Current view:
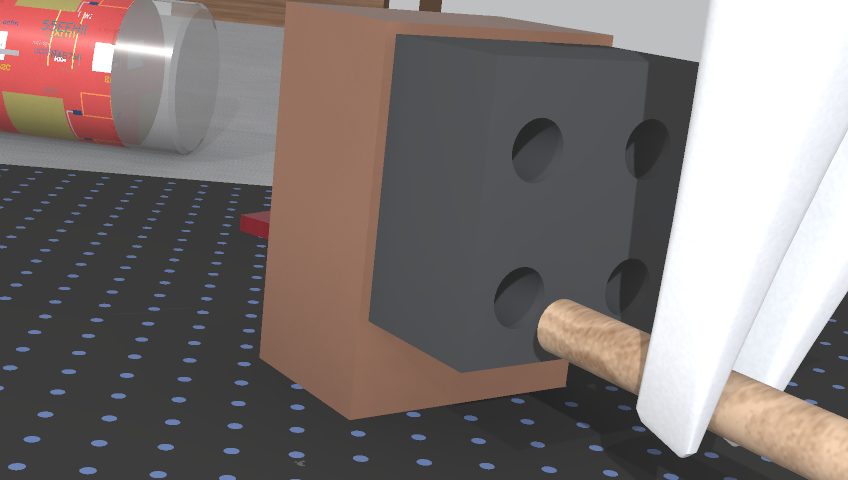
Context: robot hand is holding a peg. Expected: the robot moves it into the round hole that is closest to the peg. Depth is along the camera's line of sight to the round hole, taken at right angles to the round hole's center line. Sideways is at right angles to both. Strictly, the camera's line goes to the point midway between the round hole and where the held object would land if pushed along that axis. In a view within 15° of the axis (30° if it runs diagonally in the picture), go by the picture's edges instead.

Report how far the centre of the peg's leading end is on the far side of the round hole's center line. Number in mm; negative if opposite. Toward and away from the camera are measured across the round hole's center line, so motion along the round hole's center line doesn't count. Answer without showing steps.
3.9
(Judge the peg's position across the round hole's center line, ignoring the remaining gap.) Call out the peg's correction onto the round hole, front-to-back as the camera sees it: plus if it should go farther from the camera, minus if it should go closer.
-3.9 mm
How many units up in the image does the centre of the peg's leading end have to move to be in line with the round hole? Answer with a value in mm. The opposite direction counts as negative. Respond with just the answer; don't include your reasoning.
1.5
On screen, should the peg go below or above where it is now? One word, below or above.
above
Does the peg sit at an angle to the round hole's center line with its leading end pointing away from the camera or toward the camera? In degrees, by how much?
0°
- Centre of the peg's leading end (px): [559, 325]
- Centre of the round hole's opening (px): [519, 298]
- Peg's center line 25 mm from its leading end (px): [665, 374]
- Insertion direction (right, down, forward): [-0.57, -0.25, 0.79]
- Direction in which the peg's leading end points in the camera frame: [-0.57, -0.25, 0.79]
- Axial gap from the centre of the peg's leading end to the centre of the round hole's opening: 7.6 mm
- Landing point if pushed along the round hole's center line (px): [530, 312]
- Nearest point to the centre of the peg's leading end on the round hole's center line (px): [548, 311]
